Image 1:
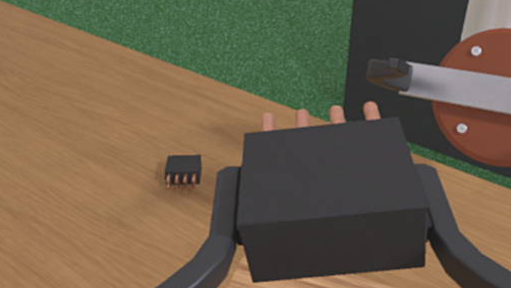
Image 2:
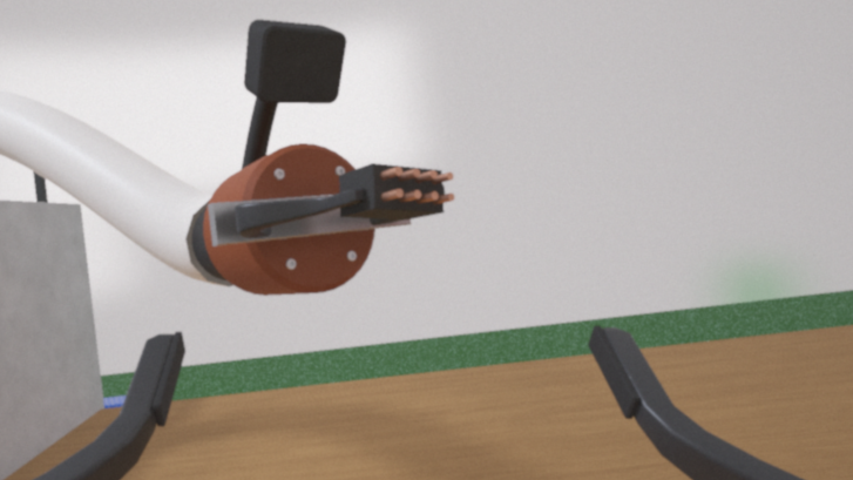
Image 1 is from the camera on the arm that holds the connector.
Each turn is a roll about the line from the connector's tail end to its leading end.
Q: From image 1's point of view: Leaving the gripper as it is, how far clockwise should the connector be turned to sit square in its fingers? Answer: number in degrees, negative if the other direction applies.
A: 7
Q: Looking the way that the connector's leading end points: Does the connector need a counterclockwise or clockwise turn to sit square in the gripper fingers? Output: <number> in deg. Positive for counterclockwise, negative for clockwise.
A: -7
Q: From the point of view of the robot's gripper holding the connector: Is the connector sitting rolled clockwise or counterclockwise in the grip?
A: counterclockwise
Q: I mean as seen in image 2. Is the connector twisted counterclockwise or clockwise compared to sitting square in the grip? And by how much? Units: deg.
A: clockwise, 7°
